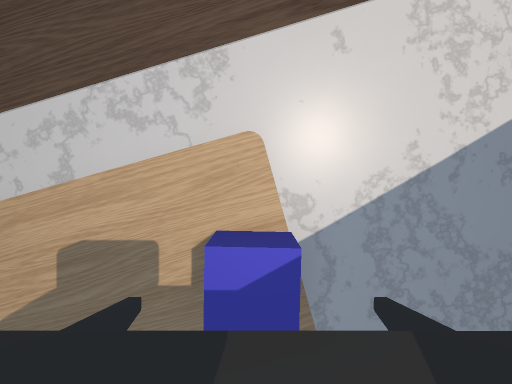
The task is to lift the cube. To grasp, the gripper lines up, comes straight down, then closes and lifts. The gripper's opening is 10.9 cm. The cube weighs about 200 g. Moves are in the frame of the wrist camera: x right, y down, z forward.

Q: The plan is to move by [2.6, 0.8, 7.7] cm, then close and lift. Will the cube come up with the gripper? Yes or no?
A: No

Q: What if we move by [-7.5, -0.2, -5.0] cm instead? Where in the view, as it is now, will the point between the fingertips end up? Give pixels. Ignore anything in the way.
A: [21, 348]

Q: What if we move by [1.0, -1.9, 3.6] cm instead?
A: [274, 249]

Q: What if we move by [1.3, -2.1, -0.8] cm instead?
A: [286, 262]

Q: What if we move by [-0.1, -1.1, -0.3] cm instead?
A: [254, 281]
